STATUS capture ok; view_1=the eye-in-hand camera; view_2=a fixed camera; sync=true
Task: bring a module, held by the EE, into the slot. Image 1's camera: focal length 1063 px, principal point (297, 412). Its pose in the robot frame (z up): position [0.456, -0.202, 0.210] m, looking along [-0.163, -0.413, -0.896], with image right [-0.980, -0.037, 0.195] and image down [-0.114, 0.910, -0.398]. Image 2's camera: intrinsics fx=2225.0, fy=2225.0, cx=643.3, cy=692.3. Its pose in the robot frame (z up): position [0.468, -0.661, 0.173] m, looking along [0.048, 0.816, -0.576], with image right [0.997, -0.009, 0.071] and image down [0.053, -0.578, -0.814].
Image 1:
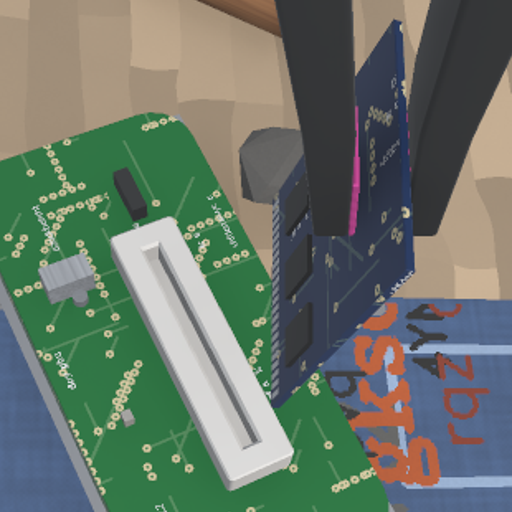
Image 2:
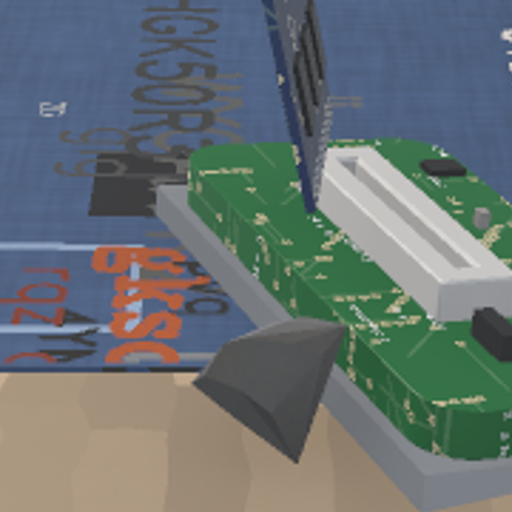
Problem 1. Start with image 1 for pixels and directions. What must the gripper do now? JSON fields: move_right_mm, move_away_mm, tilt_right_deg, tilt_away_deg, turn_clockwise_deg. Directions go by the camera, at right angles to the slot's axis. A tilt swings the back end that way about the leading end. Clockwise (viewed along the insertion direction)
{"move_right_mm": -14.0, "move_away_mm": -7.1, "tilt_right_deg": -15, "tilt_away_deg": -2, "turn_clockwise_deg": -27}

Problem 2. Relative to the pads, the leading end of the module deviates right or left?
Left
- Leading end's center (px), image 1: (275, 300)
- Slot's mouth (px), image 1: (199, 341)
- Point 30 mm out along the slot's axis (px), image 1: (203, 269)
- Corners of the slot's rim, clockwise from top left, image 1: (143, 249), (158, 243), (258, 439), (243, 446)
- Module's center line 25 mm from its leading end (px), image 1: (324, 238)
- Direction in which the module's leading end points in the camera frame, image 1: [-0.37, 0.35, 0.86]
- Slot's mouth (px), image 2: (405, 209)
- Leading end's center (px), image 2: (320, 161)
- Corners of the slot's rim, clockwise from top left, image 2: (339, 158), (356, 158), (476, 265), (458, 266)
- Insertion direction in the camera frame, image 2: [-0.15, 0.83, 0.53]
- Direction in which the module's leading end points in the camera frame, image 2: [0.11, 0.82, 0.56]
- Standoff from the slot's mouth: 8.7 mm
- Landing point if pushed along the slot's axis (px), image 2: (316, 211)
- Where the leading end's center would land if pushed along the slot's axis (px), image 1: (271, 320)
